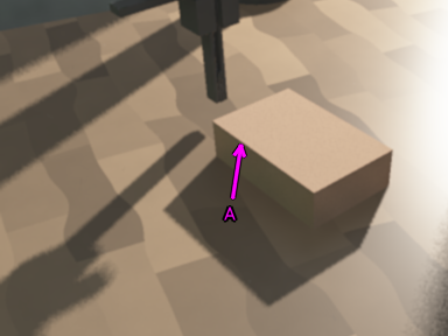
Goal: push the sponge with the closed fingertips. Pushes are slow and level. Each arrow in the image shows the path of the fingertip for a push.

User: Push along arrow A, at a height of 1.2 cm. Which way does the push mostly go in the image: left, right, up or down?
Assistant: up

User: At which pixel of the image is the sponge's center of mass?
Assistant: (299, 152)

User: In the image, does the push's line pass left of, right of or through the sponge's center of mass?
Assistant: Left of it

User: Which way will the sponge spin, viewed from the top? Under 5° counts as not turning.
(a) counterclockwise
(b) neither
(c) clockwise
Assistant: c
